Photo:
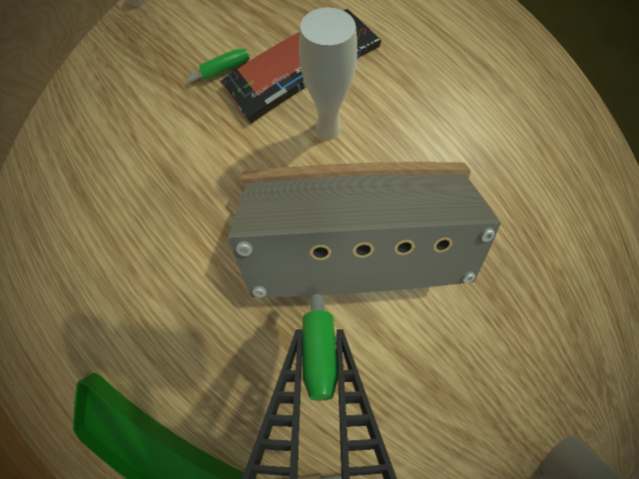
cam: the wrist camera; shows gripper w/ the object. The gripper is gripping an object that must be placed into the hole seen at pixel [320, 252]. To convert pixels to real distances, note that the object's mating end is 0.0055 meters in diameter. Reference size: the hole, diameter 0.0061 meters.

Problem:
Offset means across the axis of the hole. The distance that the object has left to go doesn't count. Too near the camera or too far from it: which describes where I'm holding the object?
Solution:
Too far from it.
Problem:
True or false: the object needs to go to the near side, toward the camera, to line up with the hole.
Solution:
True
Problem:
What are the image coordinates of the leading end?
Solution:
(317, 296)
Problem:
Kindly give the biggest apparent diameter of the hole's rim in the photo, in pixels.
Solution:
16
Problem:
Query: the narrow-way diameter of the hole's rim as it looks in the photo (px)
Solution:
11
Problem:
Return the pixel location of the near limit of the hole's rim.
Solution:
(320, 246)
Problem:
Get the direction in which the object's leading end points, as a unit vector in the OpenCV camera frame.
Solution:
[-0.04, -0.66, 0.75]
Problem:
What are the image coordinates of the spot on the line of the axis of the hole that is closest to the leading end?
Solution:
(321, 269)
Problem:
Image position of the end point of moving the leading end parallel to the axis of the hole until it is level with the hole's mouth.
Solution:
(316, 280)
